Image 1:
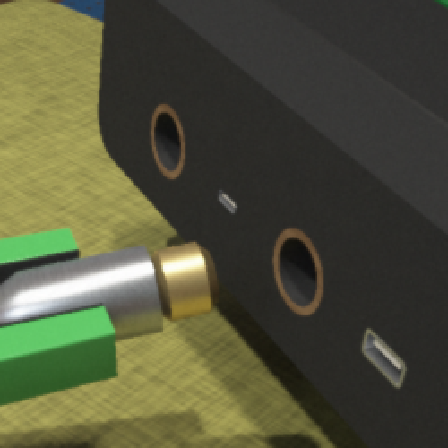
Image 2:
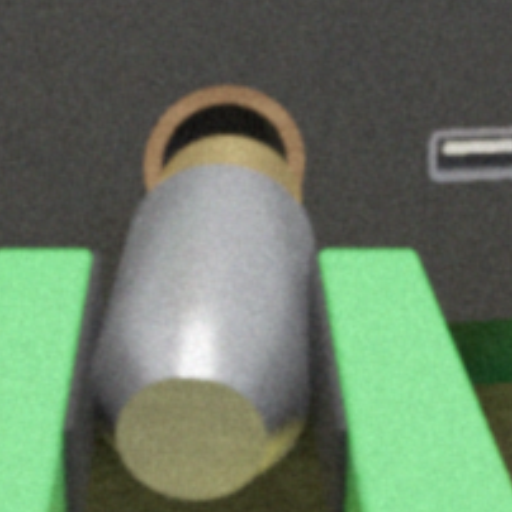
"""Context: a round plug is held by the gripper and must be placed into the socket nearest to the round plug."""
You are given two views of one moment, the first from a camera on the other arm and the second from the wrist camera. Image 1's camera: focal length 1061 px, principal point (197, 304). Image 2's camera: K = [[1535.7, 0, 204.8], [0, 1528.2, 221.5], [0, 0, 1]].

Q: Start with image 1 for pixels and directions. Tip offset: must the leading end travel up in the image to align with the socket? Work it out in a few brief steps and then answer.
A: Leading end at (212, 275), socket at (297, 272)
Gap along the axis ≈ 21.6 mm
Pushed straight in, it lands at (292, 259)
Its miss has a component of 13.6 px up in the image
Scale that way ≈ 4.23 px/mm
Offset = 13.6 / 4.23 = 3.2 mm
Final answer: no
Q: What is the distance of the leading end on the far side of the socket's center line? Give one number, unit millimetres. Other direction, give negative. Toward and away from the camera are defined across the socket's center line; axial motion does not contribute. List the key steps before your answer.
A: Image 1: leading end at (212, 275), socket at (297, 272)
Image 2: leading end at (230, 193), socket at (224, 165)
Let g be the gap along the axis, d the offset away from image 1's camera, and s the offset downward in image 1
s ≈ -3.2 mm
In image 1 it looks 19.1 mm out along the axis: 0.85 g + 0.52 d = 19.1
In image 2 it looks -1.4 mm across the axis (right is positive): -1.0 d + 0.05 s = -1.4
Solving: g = 21.7 mm, d = 1.2 mm
Final answer: 1.2
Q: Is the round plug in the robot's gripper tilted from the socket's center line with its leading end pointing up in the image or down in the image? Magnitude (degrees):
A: 1 degree up
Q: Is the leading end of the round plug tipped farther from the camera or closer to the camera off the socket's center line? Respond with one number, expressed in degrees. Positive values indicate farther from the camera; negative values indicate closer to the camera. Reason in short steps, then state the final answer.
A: If it were straight, the round plug would be seen about 63° from end-on
It's seen about 81° from end-on
Its rear end leans 81 - 63 = 18° farther from the camera, so its leading end points closer to the camera
Final answer: -18
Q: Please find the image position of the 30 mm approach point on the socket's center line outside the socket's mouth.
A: (185, 295)
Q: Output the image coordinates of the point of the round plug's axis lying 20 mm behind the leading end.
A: (126, 294)
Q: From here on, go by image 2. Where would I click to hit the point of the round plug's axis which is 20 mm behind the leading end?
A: (217, 275)
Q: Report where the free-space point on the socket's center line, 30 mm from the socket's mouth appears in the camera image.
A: (269, 225)
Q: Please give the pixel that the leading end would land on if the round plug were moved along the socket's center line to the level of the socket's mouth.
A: (201, 153)
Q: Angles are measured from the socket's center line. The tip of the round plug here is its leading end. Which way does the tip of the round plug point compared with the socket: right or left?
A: Right
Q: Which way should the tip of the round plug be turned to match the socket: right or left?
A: Left
